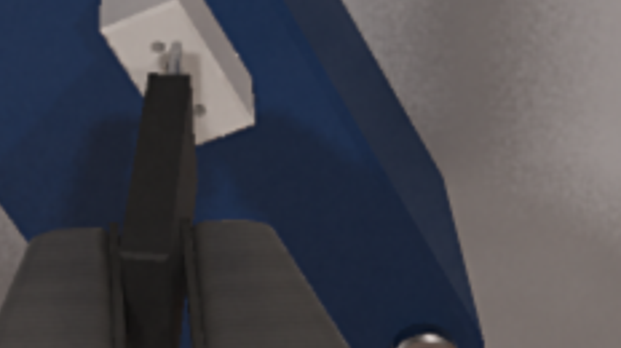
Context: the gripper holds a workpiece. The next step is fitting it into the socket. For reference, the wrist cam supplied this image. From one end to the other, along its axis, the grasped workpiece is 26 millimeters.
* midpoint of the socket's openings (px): (178, 79)
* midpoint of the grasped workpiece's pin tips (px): (179, 81)
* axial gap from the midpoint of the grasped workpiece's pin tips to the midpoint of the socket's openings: 0 mm
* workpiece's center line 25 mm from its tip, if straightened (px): (184, 306)
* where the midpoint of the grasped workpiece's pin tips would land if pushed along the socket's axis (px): (179, 79)
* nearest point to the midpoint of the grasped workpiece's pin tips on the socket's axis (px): (178, 81)
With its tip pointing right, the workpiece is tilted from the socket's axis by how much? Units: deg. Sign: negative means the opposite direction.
6
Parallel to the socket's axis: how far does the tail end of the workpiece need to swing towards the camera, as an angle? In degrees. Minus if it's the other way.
-1
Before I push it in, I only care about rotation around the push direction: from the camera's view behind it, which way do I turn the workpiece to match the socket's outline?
Counterclockwise
